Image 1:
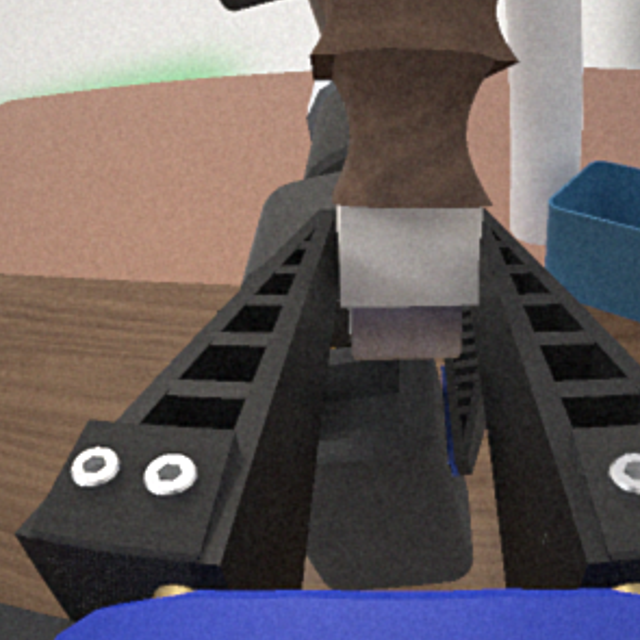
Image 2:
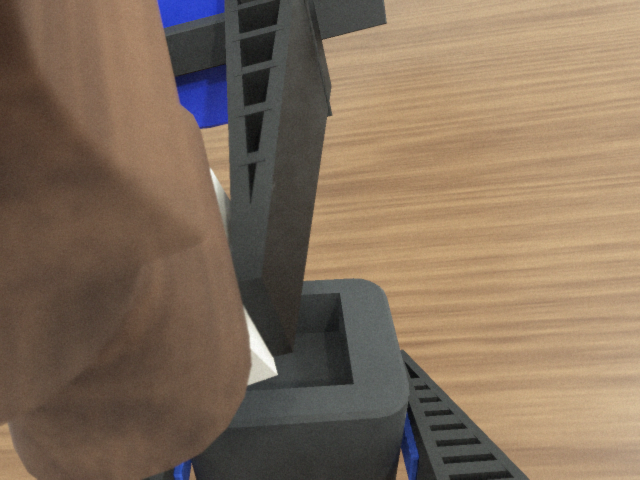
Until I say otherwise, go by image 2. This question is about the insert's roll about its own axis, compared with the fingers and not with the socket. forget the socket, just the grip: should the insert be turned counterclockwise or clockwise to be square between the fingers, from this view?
clockwise
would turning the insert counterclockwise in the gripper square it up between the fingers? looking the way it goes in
no
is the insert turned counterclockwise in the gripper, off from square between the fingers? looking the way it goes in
yes
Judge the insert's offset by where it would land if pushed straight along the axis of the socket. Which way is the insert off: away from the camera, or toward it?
toward
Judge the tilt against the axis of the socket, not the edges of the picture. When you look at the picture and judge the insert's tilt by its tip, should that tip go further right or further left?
The tip should go further left.
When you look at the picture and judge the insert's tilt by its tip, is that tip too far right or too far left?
The tip is too far right.
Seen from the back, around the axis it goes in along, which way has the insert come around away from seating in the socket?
Counterclockwise
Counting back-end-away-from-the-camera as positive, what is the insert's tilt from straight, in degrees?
-22 degrees
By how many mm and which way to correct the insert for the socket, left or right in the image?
15.9 mm right
